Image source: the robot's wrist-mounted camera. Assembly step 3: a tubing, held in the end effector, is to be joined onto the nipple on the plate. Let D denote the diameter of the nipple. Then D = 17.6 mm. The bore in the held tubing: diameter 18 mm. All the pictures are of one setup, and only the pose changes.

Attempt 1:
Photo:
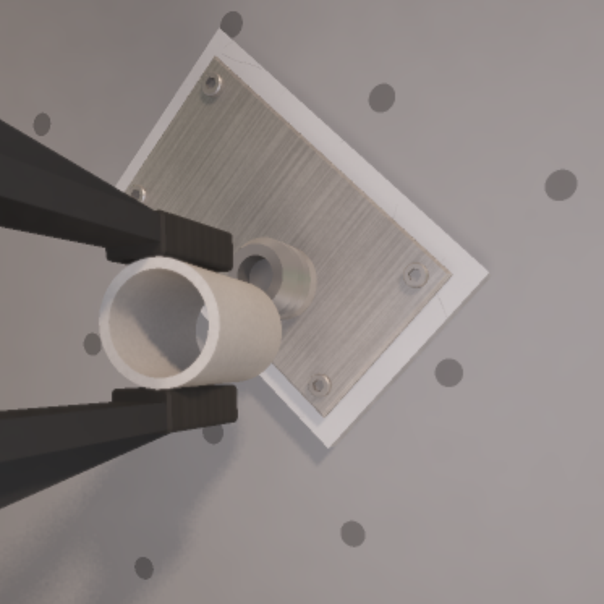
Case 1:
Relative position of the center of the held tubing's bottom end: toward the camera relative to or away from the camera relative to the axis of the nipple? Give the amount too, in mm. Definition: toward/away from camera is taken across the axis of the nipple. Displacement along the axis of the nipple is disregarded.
1 mm away

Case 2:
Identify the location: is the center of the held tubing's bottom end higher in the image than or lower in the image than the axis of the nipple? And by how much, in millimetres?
13 mm lower

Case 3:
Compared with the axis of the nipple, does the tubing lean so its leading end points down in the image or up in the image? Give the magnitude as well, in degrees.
1° down

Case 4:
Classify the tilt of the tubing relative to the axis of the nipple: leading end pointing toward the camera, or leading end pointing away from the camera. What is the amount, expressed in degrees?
8° away

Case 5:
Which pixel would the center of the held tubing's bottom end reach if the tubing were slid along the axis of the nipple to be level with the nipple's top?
(242, 332)

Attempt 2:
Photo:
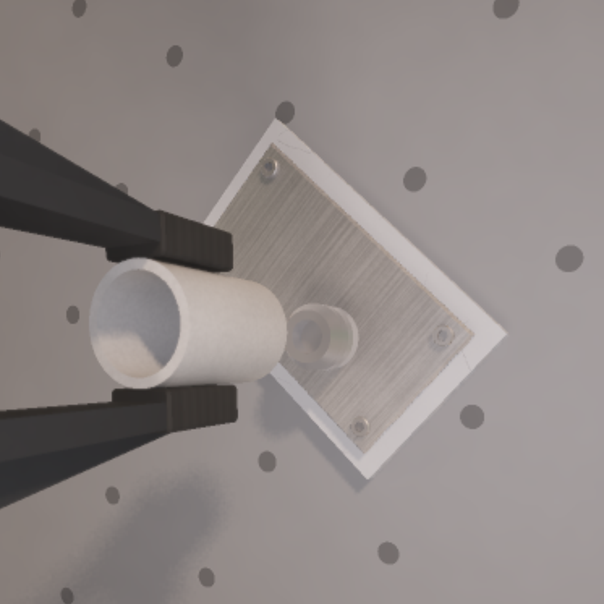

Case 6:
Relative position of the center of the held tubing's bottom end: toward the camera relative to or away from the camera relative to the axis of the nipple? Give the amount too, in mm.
0 mm

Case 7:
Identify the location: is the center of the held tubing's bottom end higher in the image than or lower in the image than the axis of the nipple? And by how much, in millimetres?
0 mm

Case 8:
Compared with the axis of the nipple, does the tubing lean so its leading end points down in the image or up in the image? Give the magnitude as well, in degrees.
0°

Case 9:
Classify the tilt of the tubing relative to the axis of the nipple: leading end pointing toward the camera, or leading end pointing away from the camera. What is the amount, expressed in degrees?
0°

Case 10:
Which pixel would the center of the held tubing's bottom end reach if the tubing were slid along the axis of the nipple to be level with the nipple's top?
(306, 336)

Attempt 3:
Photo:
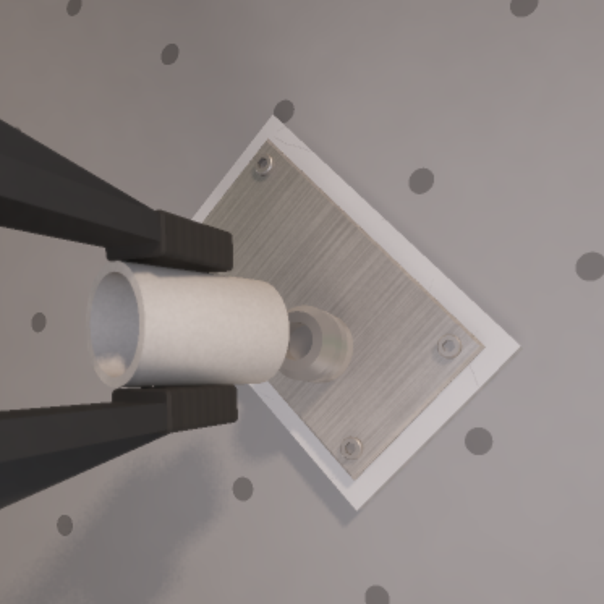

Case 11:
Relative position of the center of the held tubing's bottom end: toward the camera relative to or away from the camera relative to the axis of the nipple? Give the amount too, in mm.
3 mm away

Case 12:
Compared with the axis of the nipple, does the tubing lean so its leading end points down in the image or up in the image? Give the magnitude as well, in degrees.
10° up

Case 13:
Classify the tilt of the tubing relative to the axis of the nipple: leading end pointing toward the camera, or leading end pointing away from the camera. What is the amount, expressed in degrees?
18° toward

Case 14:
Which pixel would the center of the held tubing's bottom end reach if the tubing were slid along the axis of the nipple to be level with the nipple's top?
(284, 340)

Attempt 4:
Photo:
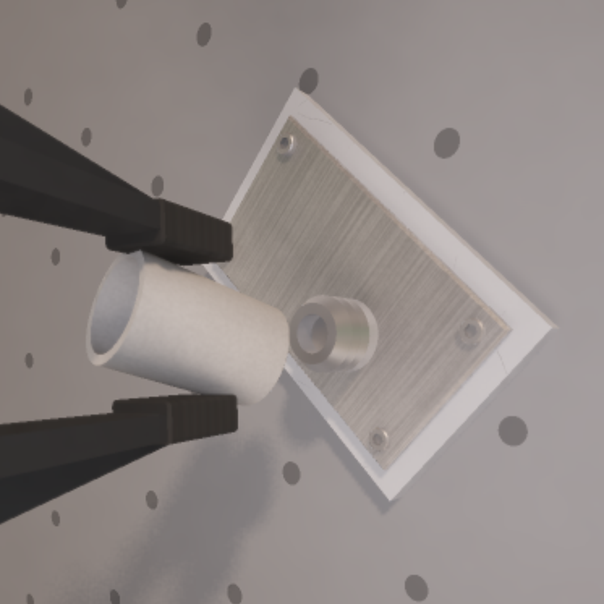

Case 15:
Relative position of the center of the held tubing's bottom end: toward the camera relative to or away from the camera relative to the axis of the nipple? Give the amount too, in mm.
4 mm away

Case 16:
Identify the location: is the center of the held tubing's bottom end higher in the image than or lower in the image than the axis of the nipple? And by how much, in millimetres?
5 mm lower

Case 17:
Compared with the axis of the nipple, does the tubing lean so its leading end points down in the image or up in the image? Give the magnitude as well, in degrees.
16° down

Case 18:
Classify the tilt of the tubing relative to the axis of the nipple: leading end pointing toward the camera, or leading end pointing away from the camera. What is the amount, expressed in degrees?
12° toward

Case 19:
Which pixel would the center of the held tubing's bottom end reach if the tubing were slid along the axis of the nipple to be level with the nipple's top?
(297, 356)

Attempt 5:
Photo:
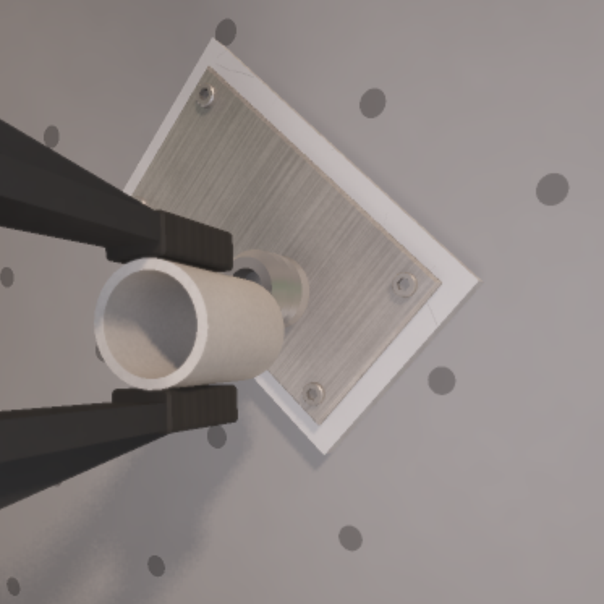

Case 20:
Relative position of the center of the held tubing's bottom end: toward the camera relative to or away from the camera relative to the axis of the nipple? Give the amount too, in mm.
2 mm toward

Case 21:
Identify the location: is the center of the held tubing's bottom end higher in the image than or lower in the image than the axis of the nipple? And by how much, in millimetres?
9 mm lower

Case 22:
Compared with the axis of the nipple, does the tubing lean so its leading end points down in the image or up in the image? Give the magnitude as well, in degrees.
2° down

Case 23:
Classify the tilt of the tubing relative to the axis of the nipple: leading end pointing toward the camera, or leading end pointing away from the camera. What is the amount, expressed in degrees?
8° away

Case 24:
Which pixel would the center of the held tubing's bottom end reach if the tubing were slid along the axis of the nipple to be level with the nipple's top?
(249, 330)

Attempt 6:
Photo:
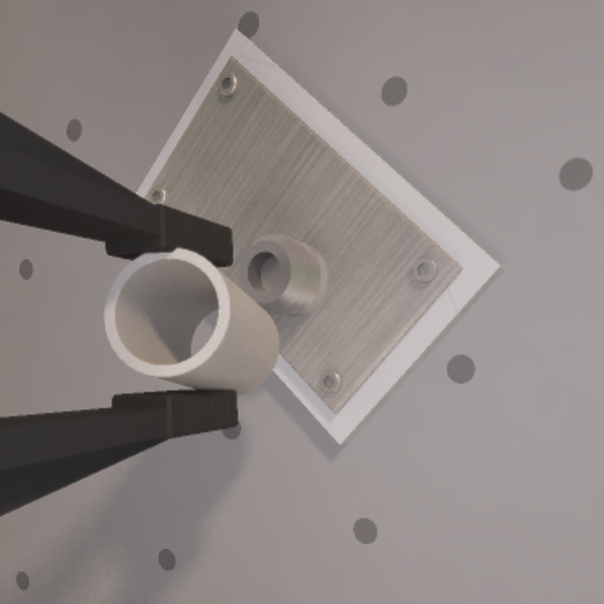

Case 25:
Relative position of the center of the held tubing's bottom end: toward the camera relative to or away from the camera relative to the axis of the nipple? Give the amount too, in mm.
2 mm away

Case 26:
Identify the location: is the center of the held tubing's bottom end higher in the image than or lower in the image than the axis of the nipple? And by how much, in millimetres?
17 mm lower

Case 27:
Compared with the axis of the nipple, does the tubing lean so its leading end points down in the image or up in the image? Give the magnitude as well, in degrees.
12° down

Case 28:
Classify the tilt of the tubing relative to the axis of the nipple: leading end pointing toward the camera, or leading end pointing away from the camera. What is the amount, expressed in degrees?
16° away

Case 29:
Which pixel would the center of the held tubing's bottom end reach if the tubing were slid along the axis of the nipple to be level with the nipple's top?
(246, 347)

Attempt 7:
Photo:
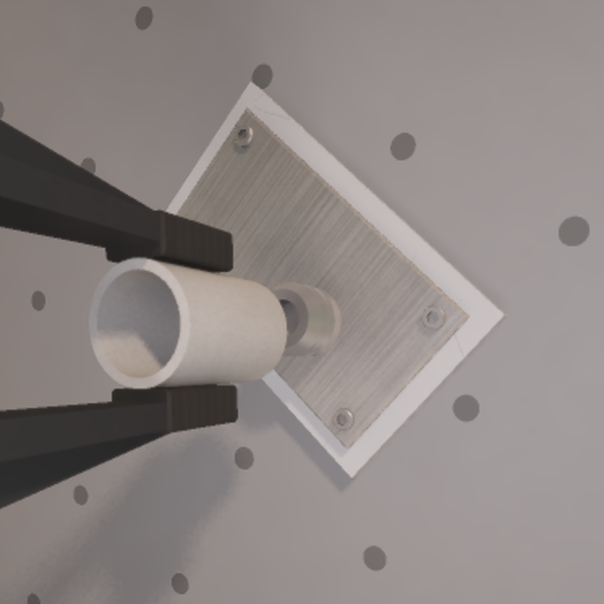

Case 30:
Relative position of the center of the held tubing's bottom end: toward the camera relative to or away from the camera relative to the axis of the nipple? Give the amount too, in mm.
1 mm away

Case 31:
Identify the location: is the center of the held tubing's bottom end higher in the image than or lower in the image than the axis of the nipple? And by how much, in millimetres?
4 mm lower

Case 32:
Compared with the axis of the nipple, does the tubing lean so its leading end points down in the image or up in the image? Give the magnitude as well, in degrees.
0°

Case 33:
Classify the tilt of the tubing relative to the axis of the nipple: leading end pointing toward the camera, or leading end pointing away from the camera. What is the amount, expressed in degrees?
0°

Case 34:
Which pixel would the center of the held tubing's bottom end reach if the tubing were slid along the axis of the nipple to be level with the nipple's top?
(275, 334)

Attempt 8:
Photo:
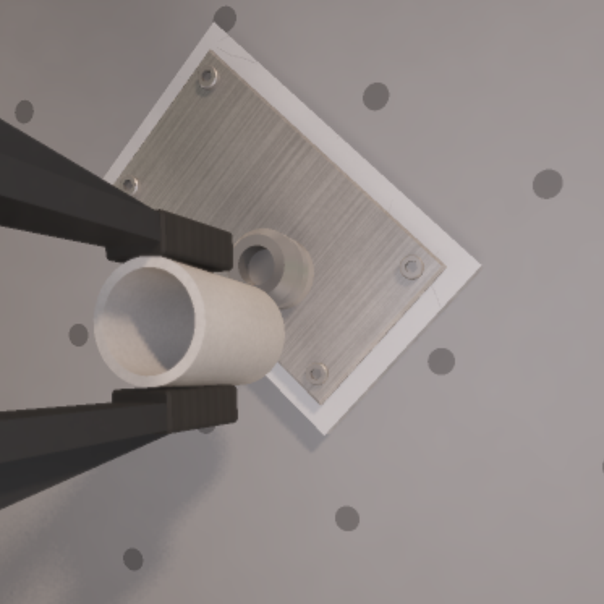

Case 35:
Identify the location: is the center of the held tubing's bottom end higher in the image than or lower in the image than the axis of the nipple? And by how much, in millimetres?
16 mm lower

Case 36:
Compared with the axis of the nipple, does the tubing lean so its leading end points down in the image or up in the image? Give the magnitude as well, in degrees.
1° down

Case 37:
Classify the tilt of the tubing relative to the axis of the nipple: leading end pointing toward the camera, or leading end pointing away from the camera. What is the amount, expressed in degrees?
2° toward

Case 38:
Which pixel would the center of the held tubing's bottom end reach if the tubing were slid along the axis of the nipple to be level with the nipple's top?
(251, 335)
